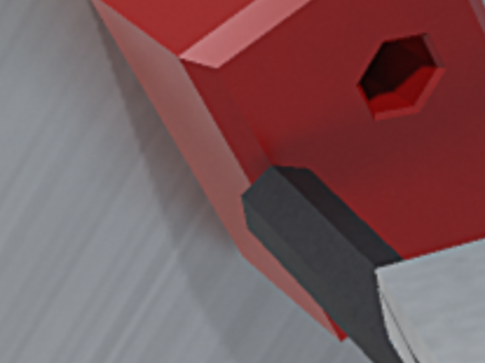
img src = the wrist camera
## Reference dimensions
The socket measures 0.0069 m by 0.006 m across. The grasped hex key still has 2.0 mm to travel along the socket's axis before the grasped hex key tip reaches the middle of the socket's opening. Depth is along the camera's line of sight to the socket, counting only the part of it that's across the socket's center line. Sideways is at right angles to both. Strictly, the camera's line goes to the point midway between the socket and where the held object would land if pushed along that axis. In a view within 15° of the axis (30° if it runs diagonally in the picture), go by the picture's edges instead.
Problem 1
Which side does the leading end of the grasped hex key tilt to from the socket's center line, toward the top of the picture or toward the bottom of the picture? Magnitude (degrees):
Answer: up, 5 degrees
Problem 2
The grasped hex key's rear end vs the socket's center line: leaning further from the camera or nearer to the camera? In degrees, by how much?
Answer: nearer, 1 degree
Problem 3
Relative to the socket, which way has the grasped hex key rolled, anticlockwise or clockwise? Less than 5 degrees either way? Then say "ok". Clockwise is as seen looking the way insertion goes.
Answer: clockwise
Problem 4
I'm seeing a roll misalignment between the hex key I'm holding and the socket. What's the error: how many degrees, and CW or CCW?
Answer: 14° CW
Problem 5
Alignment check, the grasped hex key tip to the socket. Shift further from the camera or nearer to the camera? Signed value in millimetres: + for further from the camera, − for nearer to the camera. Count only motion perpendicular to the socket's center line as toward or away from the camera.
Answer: 4
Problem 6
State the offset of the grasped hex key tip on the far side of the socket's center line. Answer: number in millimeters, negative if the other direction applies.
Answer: -4
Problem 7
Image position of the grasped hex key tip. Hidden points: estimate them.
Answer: [275, 196]
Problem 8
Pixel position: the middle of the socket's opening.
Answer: [401, 76]
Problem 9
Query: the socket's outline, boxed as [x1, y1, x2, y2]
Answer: [363, 38, 439, 114]
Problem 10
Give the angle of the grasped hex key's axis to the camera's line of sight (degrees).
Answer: 42 degrees
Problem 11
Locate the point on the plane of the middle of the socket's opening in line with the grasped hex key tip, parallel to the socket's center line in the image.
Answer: [261, 184]
